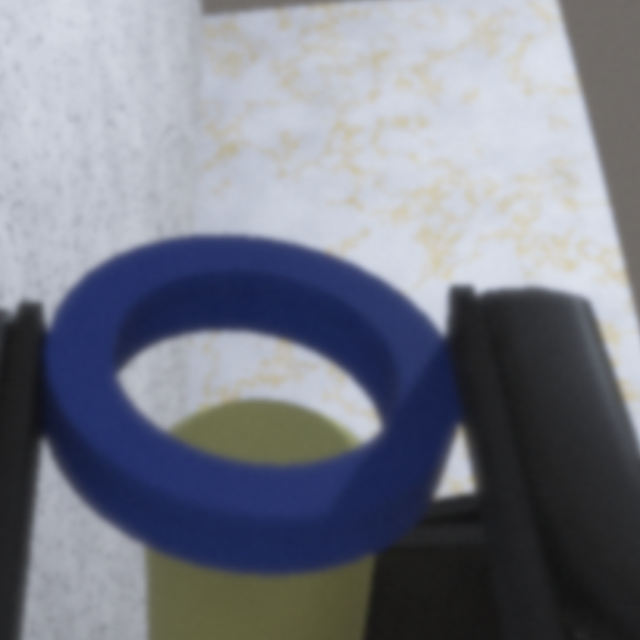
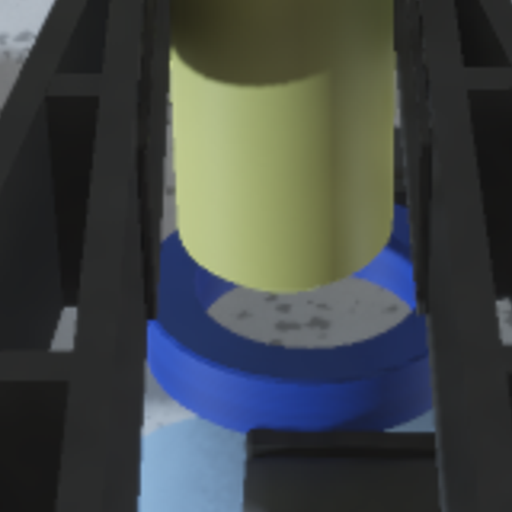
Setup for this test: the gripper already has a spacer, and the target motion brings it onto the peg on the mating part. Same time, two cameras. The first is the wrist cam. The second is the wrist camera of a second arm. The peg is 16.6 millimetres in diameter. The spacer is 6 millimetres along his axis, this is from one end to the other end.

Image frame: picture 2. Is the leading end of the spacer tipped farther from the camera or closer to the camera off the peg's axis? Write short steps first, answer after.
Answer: Leading end at (309, 278)
10 mm back along its center line: (309, 381)
If it were straight, that would be at (309, 372)
The difference has a component of 9.3 px closer to the camera
At about 8.58 px/mm, that's 9.3 / 8.58 = 1.1 mm
Its back end leans asin(1.1 / 10) = 6° that way, so its leading end points farther from the camera
Final answer: Farther
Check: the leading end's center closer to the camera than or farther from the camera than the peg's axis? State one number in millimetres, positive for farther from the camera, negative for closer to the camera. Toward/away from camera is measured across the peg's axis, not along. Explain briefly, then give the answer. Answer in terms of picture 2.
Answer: Picture 2: leading end at (309, 278), peg at (285, 238)
Picture 1: leading end at (245, 422), peg at (263, 460)
Let g be the gap along the axis, d the offset away from picture 2's camera, and s the offset to the right in picture 2
s ≈ 1.8 mm
In picture 2 it looks 3.2 mm out along the axis: 0.77 g - 0.64 d = 3.2
In picture 1 it looks -1.3 mm across the axis (right is positive): -1.0 d + 0.03 s = -1.3
Solving: g = 5.3 mm, d = 1.4 mm
Final answer: 1.4
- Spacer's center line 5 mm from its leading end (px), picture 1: (256, 367)
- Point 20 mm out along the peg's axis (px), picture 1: (277, 228)
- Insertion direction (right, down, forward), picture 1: [-0.06, 0.87, 0.49]
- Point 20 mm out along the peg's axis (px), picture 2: (288, 426)
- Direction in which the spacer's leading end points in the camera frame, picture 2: [-0.01, -0.90, -0.43]
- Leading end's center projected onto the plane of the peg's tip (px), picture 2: (308, 226)
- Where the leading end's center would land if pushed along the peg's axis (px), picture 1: (242, 478)
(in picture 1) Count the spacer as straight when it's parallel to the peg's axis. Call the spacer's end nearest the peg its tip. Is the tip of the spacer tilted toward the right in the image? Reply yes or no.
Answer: no
